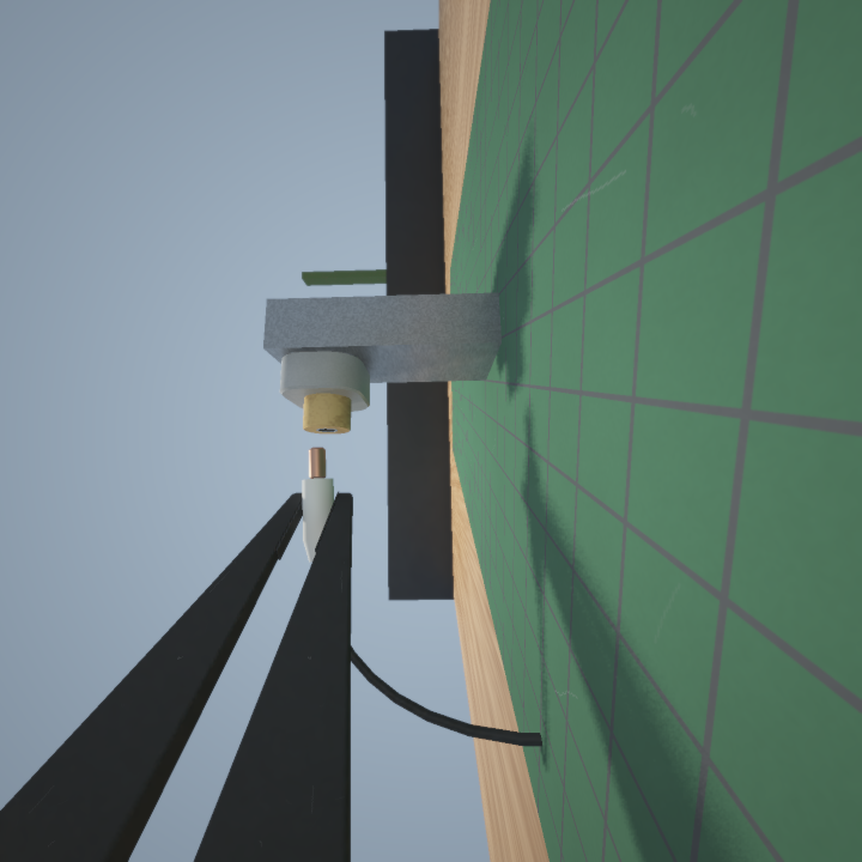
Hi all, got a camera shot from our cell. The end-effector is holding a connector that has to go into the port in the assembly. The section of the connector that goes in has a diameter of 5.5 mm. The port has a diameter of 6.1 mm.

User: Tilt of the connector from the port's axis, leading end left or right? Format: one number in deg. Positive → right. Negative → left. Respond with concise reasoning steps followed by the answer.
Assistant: Leading end at [317, 447]
20 mm back along its center line: [318, 506]
If it were straight, that would be at [315, 506]
The difference has a component of 3.5 px right
At about 3.1 px/mm, that's 3.5 / 3.1 = 1.1 mm
Its rear end leans asin(1.1 / 20) = 3° that way, so its leading end points left
Answer: -3
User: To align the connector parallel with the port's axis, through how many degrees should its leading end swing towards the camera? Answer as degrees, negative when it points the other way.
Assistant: +1
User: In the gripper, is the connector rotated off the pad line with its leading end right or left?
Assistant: Left
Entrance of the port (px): [327, 430]
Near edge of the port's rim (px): [327, 428]
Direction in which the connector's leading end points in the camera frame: [-0.08, -0.98, 0.19]
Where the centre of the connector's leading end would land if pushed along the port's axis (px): [318, 424]
